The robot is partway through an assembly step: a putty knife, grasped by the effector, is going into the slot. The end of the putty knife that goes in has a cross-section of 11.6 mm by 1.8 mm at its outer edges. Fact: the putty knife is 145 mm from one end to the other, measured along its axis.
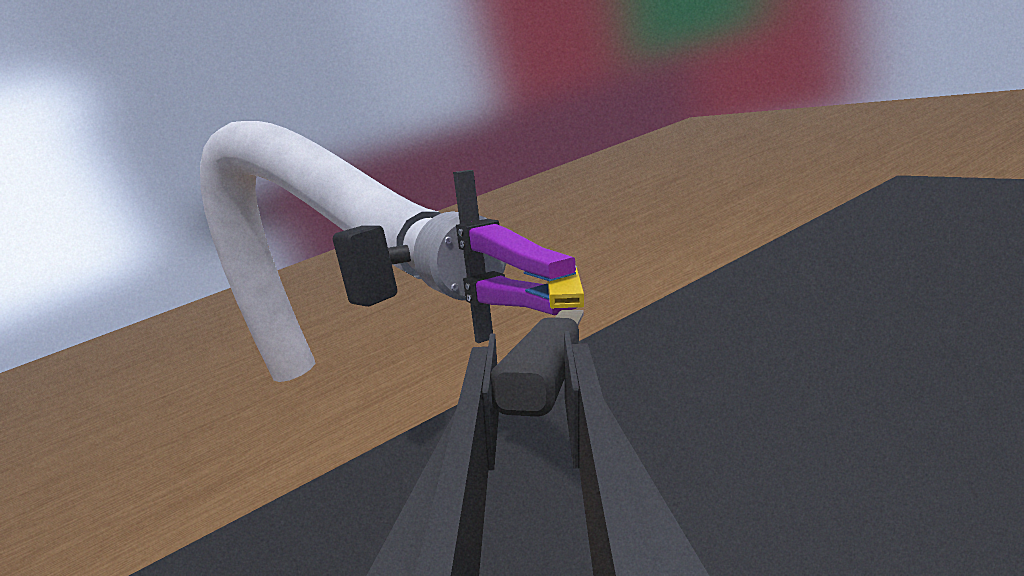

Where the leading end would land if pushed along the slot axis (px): (572, 307)
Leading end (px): (573, 310)
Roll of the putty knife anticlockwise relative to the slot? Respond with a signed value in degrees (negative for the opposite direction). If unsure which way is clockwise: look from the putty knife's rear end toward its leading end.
0
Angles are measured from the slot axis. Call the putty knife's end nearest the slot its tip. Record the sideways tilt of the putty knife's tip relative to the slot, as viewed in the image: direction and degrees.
Right, 7°
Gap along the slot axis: 4.1 mm
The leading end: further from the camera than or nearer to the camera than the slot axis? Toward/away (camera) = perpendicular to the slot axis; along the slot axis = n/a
Further
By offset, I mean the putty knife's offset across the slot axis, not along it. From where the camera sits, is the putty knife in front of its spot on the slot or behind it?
behind
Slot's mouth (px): (567, 300)
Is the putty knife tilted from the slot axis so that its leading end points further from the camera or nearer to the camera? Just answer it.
Further
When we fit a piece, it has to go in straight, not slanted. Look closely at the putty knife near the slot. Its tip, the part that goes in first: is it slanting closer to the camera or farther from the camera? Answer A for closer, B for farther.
B
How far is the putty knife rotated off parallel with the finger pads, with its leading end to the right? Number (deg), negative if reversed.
+9
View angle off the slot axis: 23°
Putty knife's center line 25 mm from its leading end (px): (568, 318)
